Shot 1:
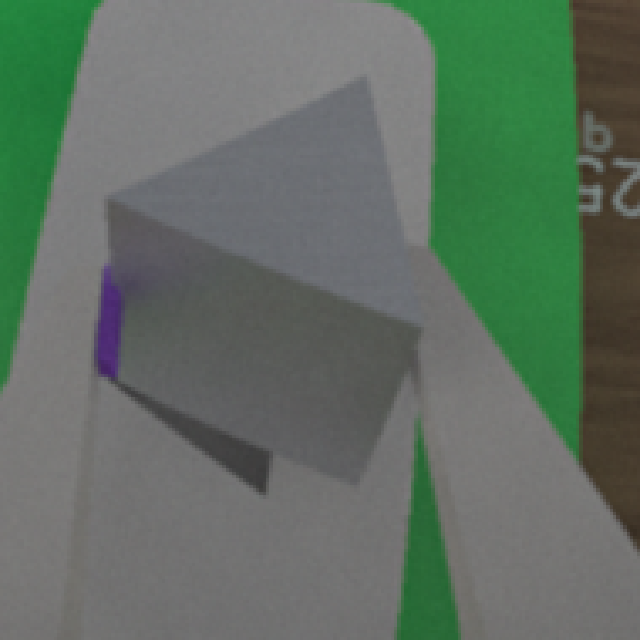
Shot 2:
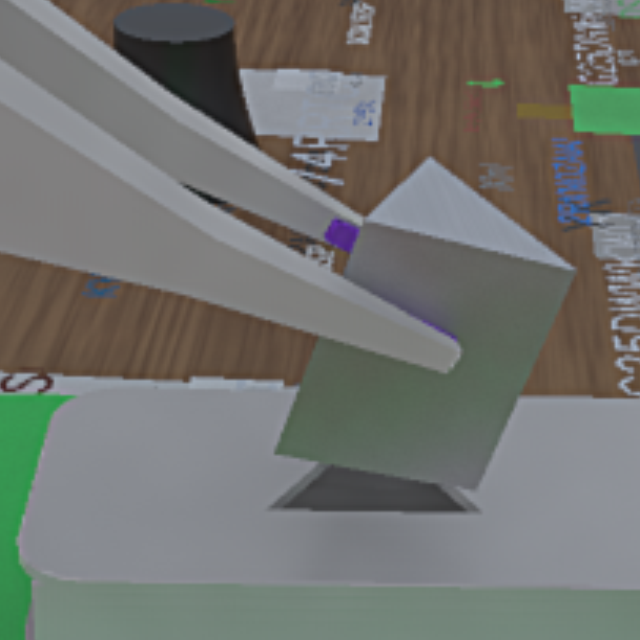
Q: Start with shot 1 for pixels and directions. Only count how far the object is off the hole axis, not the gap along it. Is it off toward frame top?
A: No

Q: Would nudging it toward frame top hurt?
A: No

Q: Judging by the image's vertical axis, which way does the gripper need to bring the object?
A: Up

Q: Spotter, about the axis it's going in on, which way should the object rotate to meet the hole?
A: Clockwise

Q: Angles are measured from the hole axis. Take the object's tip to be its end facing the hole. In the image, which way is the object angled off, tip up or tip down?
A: Tip down

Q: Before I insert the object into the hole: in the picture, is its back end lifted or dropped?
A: Lifted

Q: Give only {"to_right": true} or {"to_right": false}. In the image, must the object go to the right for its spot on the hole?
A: {"to_right": false}

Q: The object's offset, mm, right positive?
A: 7.8 mm

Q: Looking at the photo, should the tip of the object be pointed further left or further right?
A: It should be pointed further right.

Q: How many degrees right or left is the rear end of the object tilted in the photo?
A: 2° right.

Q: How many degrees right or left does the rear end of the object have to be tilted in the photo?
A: 2° left.
